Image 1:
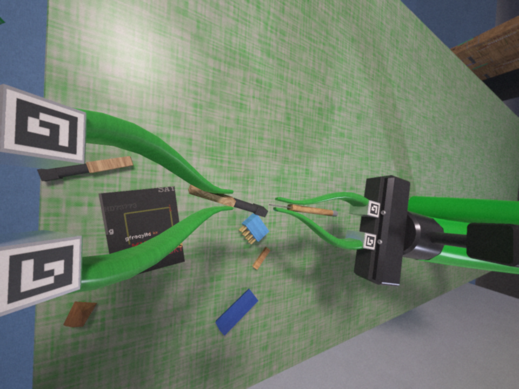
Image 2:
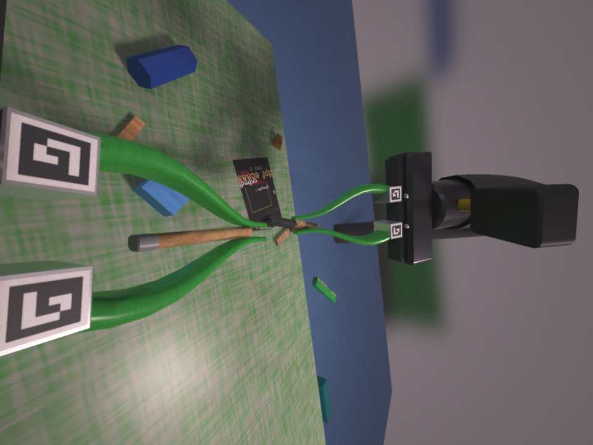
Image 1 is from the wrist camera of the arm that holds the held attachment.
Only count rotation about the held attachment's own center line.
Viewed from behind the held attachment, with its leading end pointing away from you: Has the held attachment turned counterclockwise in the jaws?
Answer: No
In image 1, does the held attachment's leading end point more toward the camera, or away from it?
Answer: Away
